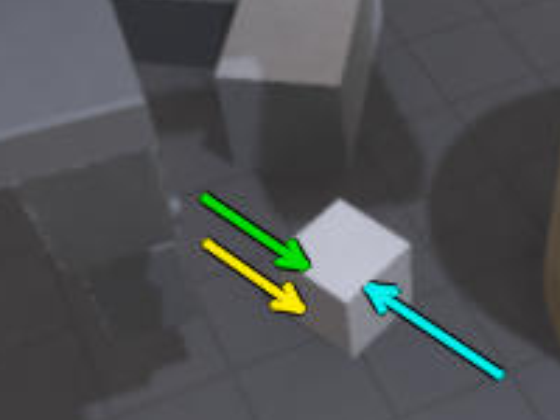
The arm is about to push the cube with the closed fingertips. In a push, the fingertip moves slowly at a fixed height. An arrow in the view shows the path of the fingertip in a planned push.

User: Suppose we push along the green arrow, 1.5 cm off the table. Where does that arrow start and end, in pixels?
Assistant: From (205, 198) to (303, 265)

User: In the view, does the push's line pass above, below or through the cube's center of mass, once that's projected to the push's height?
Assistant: Below it

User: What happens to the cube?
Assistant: It slides, and turns counterclockwise by about 20° (seen from above).
